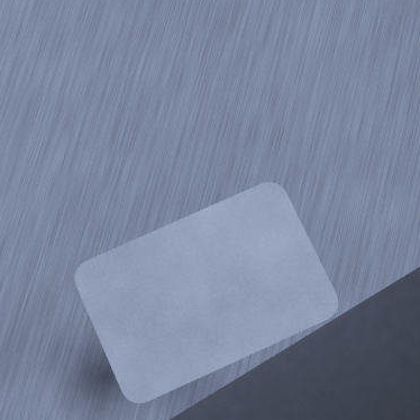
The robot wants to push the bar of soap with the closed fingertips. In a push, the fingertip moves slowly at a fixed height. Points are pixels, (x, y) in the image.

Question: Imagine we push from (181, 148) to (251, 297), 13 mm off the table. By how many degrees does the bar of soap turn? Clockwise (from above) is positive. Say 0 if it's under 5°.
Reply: 39

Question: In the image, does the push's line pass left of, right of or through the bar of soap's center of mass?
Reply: Right of it

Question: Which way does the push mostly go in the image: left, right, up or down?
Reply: down
